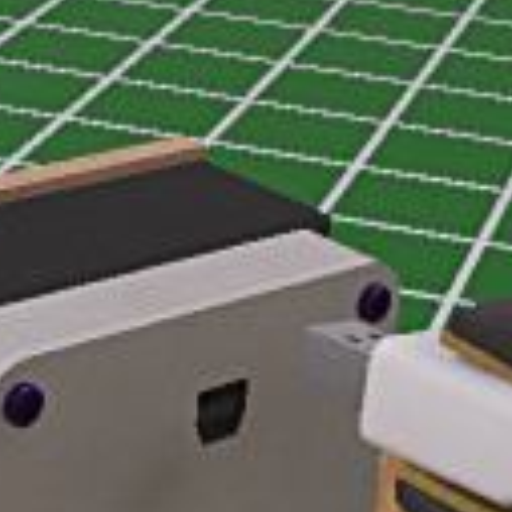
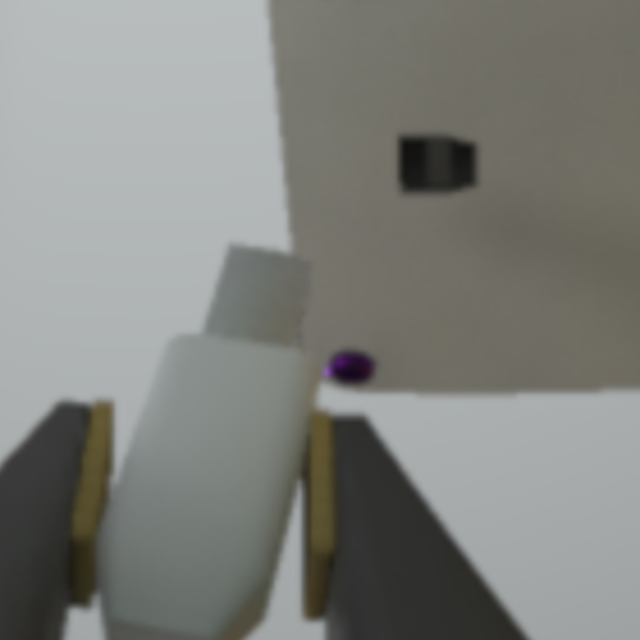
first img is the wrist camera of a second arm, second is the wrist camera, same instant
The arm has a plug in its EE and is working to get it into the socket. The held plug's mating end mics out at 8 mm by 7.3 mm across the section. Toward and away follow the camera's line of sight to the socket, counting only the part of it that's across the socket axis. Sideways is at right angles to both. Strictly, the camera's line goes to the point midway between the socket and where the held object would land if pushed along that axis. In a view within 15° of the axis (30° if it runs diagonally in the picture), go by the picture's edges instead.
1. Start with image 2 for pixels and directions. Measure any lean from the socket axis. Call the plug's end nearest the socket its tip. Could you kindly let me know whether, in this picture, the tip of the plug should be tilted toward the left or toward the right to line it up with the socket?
The tip should be tilted toward the left.

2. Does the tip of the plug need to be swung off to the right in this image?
No.

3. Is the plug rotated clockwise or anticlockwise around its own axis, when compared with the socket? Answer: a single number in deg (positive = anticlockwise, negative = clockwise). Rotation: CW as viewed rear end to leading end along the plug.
-6
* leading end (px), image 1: [324, 352]
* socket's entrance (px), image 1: [221, 412]
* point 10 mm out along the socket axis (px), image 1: [277, 442]
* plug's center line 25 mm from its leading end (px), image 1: [484, 423]
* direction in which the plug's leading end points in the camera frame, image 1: [-0.67, -0.27, 0.69]
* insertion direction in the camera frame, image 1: [-0.67, -0.31, 0.67]
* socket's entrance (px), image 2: [438, 165]
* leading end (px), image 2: [270, 276]
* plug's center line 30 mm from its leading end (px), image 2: [189, 553]
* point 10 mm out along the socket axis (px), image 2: [431, 240]
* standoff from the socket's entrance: 15 mm
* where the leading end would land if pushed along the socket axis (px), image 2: [294, 159]
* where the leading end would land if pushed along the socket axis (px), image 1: [234, 308]
